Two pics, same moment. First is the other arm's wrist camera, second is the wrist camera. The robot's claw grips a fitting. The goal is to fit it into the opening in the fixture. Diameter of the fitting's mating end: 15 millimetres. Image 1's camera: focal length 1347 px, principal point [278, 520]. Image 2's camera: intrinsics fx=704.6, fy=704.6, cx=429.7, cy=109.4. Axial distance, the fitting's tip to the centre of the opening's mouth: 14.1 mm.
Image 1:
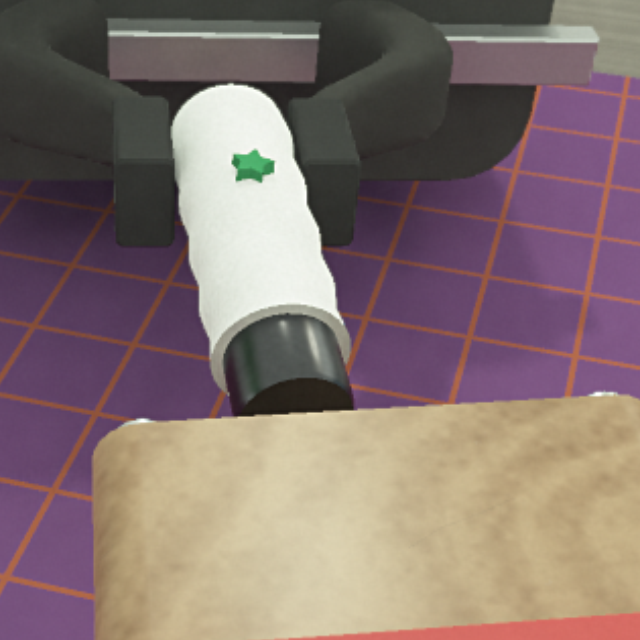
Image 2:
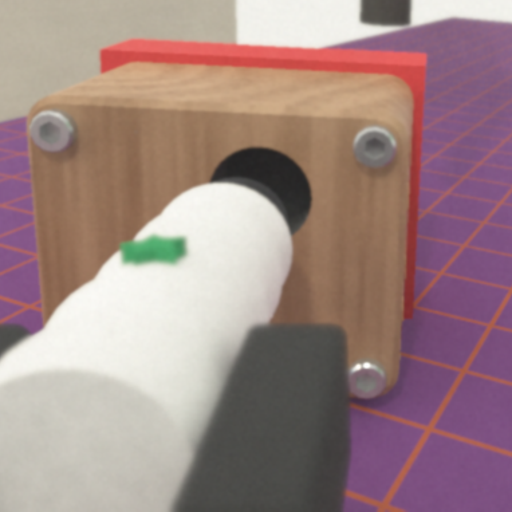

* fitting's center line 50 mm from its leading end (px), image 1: [233, 163]
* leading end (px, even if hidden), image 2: [237, 226]
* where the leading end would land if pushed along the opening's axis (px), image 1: [310, 500]
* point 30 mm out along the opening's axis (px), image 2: [203, 281]
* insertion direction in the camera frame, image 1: [0.11, 0.72, -0.68]
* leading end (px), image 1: [295, 418]
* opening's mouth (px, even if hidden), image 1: [310, 504]
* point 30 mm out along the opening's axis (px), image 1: [282, 340]
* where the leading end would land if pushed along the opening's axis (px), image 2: [260, 193]
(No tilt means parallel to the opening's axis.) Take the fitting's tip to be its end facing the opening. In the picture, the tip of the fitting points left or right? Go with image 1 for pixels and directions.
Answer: right
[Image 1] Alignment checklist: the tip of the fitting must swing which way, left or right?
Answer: left
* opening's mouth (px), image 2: [260, 196]
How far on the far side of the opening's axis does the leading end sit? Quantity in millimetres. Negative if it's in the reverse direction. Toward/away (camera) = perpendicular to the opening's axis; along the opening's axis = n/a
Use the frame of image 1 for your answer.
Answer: -0.6
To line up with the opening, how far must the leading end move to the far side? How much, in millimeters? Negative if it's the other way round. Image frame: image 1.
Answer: +0.6
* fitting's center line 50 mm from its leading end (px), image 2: [108, 426]
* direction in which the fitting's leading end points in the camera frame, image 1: [0.17, 0.78, -0.60]
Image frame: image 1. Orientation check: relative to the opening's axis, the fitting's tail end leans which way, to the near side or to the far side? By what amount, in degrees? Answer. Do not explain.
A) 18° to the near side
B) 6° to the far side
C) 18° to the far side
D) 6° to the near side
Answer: D
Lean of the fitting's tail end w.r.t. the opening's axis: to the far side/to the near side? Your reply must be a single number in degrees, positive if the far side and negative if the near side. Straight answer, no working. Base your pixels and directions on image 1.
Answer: -6
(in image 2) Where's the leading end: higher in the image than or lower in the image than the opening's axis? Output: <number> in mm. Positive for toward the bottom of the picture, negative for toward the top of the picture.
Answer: -0.6
